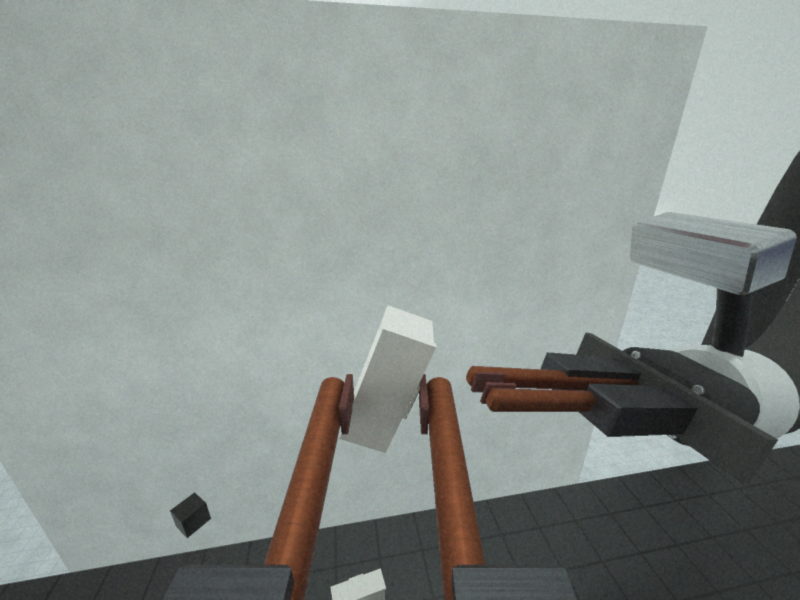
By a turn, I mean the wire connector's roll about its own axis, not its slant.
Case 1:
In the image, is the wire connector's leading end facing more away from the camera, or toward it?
Away
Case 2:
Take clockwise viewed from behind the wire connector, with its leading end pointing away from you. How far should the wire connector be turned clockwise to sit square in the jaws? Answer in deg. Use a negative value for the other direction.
-20
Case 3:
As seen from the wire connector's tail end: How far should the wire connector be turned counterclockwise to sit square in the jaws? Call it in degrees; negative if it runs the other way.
20
